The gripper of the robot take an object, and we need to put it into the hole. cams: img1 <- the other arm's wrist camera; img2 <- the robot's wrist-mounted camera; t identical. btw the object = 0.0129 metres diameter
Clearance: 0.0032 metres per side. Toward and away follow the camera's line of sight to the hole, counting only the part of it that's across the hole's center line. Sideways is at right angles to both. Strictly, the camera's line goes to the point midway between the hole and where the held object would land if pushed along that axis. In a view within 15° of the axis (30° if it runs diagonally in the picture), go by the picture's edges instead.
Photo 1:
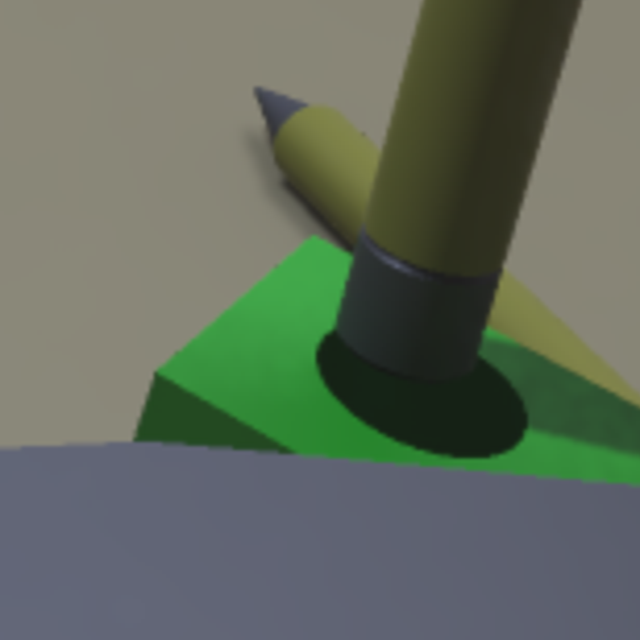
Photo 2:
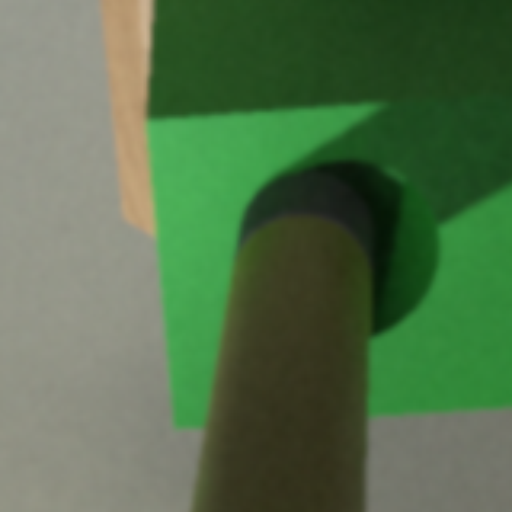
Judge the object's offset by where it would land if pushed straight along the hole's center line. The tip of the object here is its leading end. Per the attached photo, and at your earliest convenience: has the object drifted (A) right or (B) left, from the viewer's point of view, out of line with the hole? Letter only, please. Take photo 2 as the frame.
B
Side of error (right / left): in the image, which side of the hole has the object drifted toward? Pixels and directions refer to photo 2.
Left
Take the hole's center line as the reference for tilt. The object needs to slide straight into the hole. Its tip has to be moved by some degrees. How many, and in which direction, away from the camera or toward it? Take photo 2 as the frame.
3 degrees, toward the camera.
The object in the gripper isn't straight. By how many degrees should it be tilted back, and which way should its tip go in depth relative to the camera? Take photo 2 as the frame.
3°, tip toward the camera
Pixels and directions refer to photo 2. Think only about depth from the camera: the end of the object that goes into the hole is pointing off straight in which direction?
Away from the camera
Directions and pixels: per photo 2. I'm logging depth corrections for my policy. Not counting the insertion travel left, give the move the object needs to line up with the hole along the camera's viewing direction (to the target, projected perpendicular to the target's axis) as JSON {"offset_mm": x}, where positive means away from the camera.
{"offset_mm": 3.2}
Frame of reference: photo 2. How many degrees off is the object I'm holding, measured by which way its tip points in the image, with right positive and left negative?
4°
